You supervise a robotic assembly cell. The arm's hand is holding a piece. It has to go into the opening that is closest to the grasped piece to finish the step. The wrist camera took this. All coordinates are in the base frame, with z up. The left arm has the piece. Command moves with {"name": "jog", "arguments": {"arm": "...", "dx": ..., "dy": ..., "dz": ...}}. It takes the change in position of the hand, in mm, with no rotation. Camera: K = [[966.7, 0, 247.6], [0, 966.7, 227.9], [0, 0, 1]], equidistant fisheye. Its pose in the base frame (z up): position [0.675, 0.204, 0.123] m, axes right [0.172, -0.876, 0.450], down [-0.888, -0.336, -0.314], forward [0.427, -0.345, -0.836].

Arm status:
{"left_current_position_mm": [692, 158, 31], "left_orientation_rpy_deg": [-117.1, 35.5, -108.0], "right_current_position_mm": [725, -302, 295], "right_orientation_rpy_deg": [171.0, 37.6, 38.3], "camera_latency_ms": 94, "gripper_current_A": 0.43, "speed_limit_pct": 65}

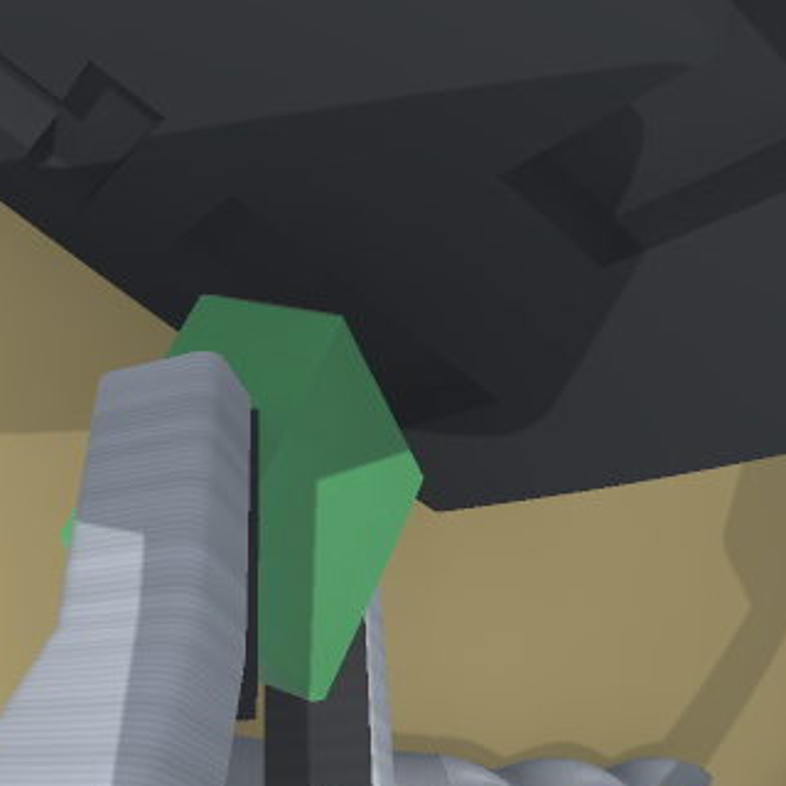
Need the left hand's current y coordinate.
158 mm
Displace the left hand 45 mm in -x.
{"name": "jog", "arguments": {"arm": "left", "dx": -45, "dy": 0, "dz": 0}}
